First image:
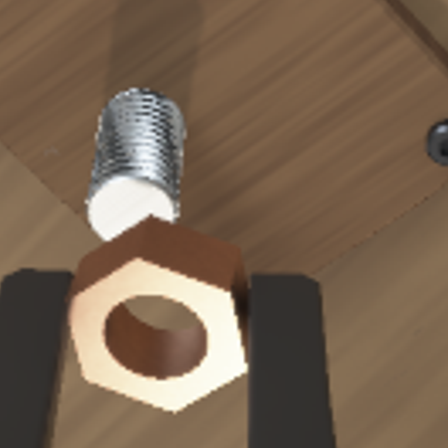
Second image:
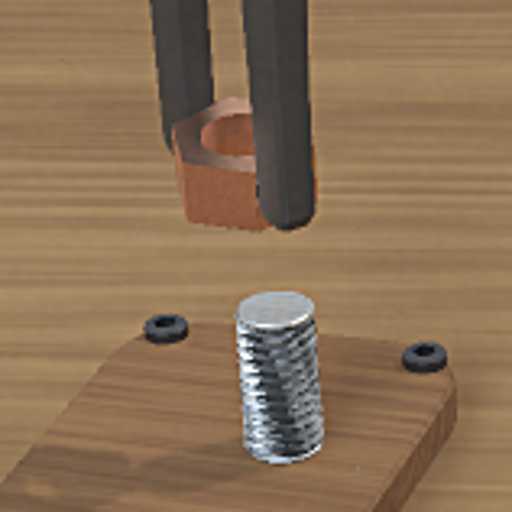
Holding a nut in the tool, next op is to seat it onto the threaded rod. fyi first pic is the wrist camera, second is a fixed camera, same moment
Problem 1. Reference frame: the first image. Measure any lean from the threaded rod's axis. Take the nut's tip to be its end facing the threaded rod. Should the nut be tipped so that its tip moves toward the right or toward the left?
Its tip should move toward the left.
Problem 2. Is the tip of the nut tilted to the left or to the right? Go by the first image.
The tip is tilted to the right.
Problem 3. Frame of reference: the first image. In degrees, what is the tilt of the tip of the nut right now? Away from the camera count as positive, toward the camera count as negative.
+2.5°
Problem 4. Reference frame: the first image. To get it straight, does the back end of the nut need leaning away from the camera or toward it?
Away from the camera
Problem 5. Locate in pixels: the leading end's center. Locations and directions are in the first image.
[168, 289]
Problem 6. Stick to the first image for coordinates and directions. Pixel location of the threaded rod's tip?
[131, 214]
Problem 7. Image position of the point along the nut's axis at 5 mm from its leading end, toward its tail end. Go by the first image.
[161, 317]
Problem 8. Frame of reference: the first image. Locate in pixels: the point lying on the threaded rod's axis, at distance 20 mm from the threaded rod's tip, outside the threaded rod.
[117, 329]
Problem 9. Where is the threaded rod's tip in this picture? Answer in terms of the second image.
[274, 307]
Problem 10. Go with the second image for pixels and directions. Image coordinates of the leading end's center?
[247, 194]
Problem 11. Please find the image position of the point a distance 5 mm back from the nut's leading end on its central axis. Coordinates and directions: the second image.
[244, 159]
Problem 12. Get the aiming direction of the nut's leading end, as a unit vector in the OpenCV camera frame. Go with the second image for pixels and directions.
[0.04, 0.89, 0.46]
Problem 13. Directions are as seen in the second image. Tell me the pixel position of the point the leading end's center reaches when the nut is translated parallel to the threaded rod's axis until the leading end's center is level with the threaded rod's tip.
[254, 294]
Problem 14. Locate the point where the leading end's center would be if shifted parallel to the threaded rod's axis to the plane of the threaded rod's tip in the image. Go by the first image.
[175, 213]
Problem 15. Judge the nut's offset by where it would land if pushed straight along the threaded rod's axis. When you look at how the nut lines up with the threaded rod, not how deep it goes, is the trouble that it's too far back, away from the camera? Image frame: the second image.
Yes
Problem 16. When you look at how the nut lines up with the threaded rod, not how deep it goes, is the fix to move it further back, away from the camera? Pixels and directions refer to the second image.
No
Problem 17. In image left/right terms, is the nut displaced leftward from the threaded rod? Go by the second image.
Yes
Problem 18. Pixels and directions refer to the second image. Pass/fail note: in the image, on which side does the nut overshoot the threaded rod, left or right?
Left
